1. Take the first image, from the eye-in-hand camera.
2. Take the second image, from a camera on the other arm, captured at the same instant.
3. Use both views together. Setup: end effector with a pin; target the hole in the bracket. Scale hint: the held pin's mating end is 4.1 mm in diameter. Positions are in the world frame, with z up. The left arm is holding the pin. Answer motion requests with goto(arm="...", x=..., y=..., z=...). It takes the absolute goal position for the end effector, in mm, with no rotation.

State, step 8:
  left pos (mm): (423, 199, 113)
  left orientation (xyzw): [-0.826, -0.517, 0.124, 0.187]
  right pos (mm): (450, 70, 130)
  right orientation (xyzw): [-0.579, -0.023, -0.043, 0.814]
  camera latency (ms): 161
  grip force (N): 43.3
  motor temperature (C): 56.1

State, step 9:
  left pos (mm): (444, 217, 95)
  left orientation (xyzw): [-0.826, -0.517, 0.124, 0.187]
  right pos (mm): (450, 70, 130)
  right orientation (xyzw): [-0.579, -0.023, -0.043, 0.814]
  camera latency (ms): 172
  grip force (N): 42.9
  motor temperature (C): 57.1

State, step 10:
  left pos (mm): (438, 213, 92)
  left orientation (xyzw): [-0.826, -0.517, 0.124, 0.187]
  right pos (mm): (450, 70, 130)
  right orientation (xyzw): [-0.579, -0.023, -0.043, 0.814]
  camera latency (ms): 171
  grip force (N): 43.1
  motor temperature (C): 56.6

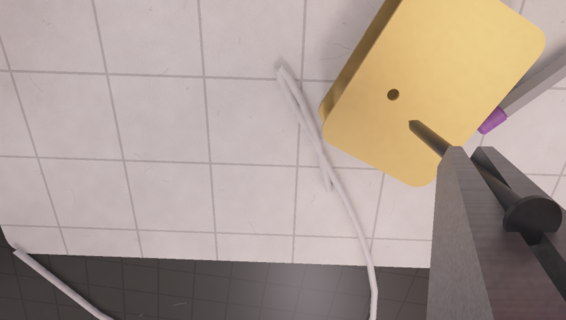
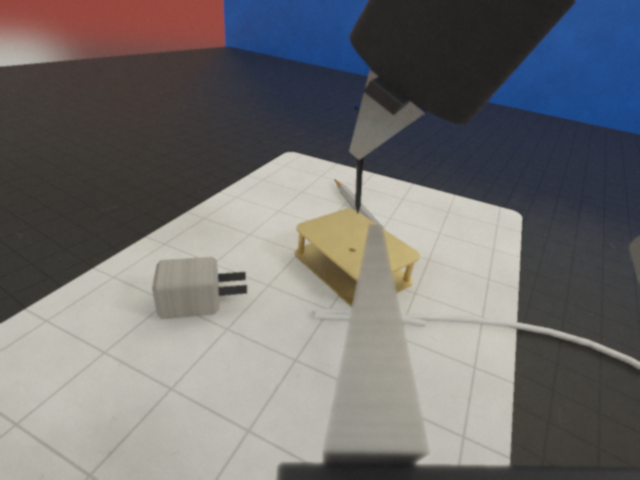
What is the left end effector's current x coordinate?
438
